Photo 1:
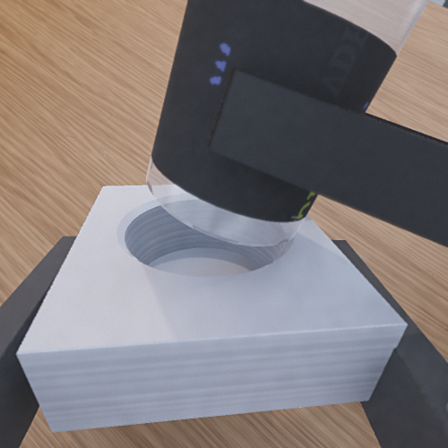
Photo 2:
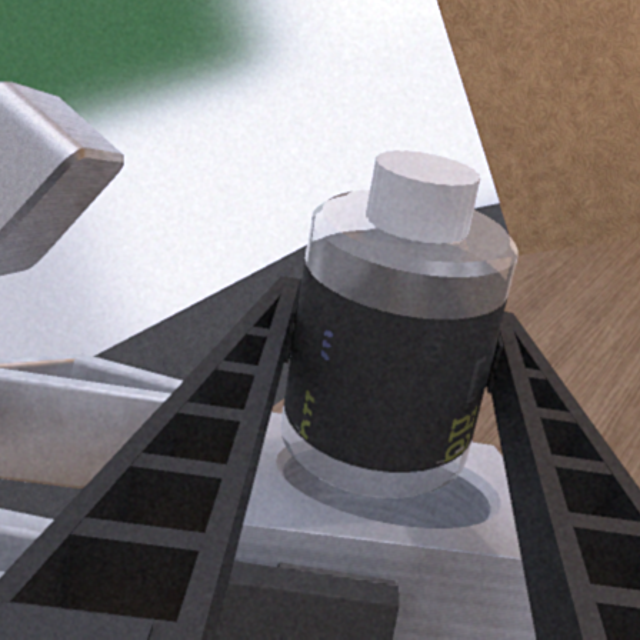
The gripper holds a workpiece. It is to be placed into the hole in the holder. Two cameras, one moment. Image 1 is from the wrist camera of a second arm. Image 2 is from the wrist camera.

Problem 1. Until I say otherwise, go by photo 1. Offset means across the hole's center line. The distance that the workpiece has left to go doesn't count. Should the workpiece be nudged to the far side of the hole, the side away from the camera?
Yes
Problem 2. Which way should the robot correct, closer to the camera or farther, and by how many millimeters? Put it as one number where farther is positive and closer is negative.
+5 mm
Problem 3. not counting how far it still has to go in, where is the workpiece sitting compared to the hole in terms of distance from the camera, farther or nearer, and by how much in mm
nearer, 5 mm
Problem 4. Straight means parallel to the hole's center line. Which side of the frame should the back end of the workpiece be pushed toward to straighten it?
Left
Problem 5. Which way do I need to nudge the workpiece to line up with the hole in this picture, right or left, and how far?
Left, 4 mm
